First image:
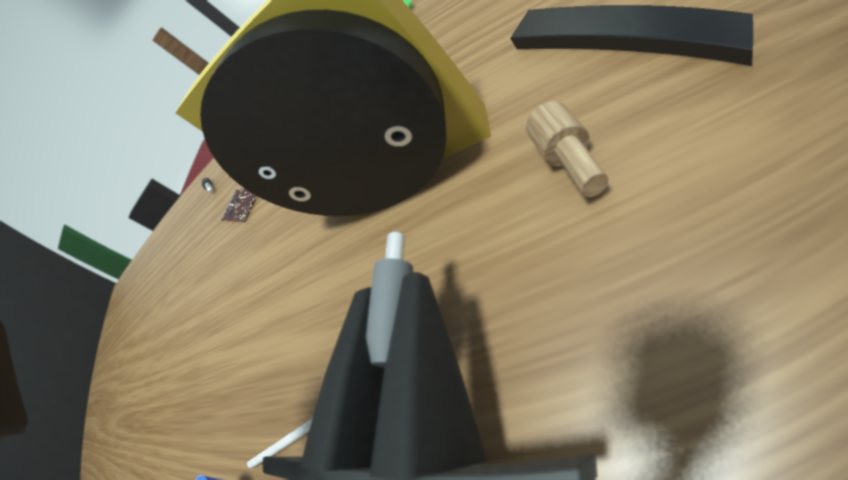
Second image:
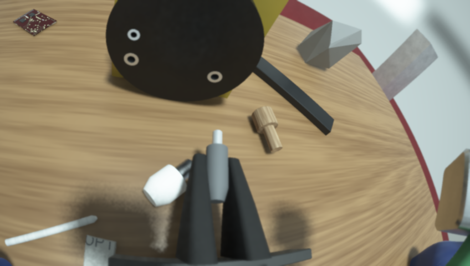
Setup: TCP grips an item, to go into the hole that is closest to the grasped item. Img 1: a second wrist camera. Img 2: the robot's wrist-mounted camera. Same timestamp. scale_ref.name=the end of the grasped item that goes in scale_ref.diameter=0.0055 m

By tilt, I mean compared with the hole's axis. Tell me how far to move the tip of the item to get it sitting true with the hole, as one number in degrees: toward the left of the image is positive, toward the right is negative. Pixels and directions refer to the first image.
3.0°
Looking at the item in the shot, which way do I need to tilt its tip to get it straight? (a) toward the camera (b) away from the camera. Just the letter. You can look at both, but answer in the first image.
b
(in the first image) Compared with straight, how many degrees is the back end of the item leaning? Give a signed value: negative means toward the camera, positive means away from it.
+1.8°
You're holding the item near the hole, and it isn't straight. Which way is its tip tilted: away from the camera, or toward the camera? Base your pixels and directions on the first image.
toward
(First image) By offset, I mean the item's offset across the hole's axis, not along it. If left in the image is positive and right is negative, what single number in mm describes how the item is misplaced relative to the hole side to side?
-1 mm
